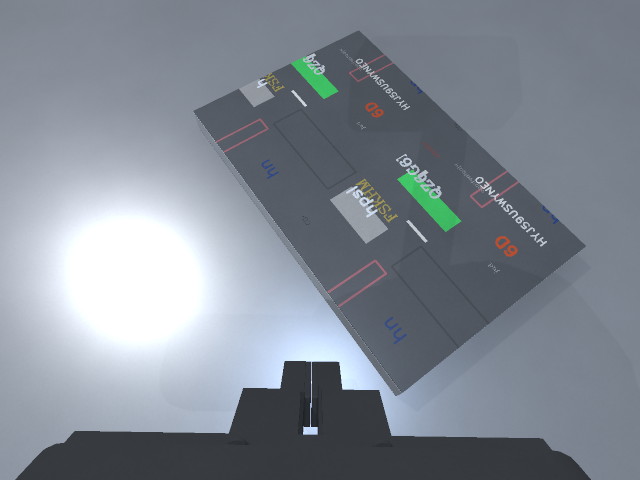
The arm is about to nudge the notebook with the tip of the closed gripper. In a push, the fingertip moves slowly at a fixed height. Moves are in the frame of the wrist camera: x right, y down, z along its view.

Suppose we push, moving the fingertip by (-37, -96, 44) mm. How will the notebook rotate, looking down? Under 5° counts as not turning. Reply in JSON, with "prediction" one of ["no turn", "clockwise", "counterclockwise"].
{"prediction": "clockwise"}
